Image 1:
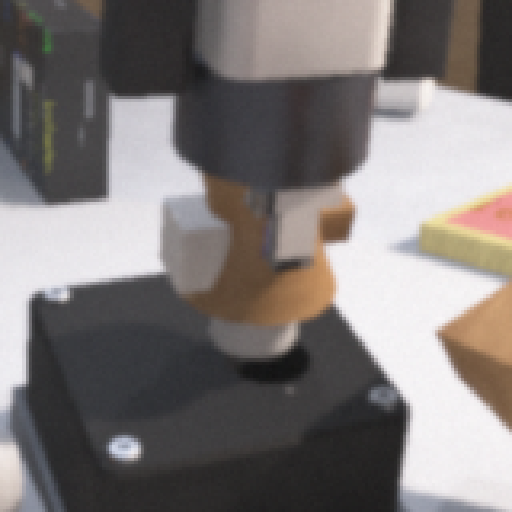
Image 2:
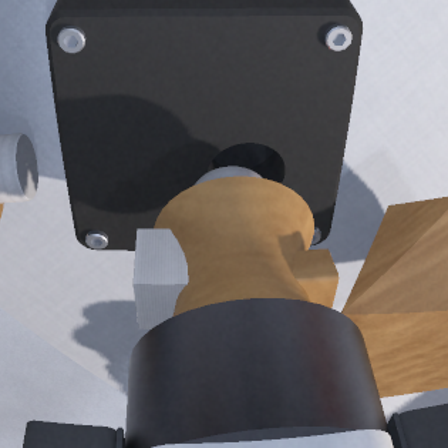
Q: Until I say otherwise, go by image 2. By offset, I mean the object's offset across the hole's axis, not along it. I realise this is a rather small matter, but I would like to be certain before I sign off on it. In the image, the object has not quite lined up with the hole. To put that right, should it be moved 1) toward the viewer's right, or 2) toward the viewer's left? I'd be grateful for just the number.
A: 1
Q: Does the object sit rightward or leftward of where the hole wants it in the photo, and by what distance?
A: Leftward, 4 mm
